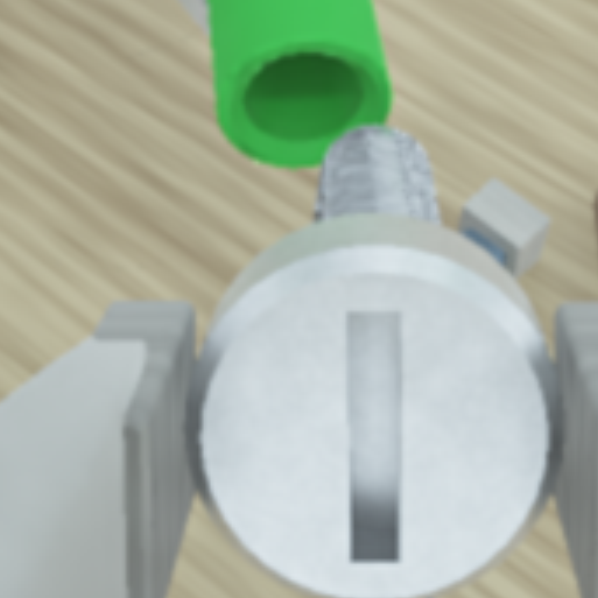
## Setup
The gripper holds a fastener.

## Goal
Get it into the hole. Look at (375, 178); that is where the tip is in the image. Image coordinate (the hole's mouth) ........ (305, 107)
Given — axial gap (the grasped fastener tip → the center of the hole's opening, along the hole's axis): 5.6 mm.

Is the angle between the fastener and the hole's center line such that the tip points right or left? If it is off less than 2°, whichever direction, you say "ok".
right
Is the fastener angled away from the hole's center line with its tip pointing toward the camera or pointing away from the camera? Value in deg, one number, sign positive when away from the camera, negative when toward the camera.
33
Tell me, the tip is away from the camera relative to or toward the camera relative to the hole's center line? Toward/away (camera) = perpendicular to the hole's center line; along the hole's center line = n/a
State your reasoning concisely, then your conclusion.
Tip at (375, 178), hole at (305, 107)
Gap along the axis ≈ 5.6 mm
Pushed straight in, it lands at (369, 150)
Its miss has a component of 52.9 px away from the camera
Scale that way ≈ 5.09 px/mm
Offset = 52.9 / 5.09 = 10.4 mm
So: away
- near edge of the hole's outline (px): (296, 63)
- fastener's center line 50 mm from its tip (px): (374, 292)
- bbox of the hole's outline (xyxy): [244, 61, 365, 151]
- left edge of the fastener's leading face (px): (324, 186)
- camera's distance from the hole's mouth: 19.1 cm
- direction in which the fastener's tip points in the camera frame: [0.01, -0.14, 0.99]
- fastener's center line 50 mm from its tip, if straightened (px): (437, 495)
